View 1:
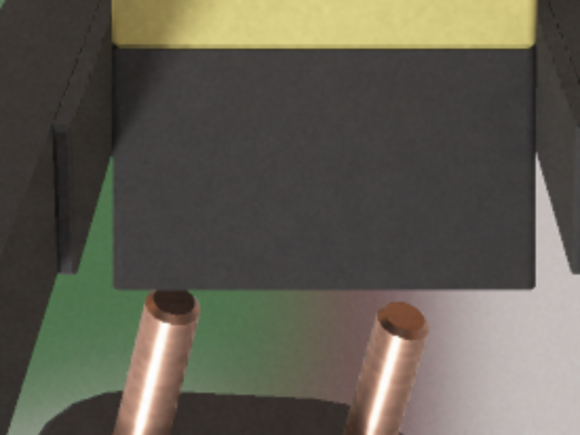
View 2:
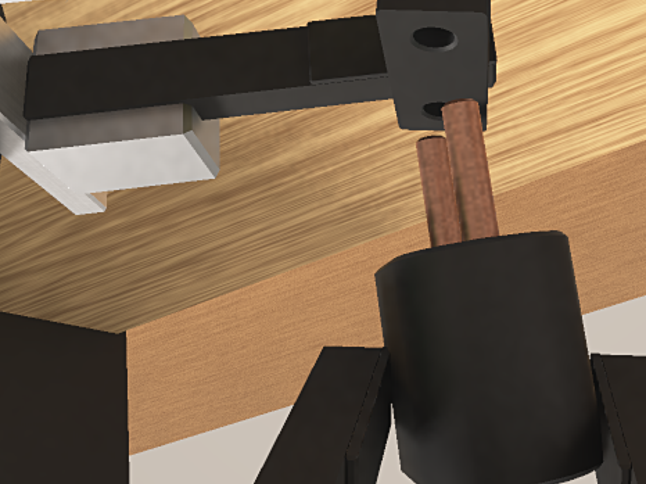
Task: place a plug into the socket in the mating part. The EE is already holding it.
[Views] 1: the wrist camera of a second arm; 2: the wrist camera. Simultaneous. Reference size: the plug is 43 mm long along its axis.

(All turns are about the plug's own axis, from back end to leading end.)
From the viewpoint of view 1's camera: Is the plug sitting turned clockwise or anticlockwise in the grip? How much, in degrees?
anticlockwise, 14°

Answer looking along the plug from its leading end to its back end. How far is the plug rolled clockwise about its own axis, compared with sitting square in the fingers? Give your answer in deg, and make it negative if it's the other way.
-14
